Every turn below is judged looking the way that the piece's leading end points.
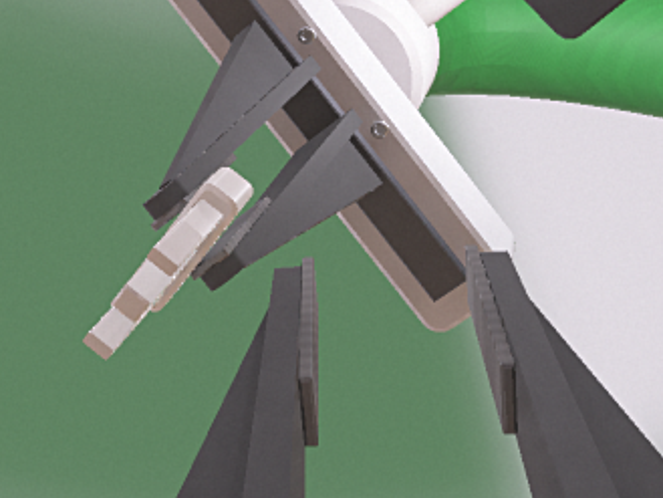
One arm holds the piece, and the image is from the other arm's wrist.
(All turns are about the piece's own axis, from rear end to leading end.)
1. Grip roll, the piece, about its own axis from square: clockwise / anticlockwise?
Clockwise
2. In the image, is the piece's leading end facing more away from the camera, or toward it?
Toward
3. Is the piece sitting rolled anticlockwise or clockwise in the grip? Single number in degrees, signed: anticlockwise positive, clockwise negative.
-14.1
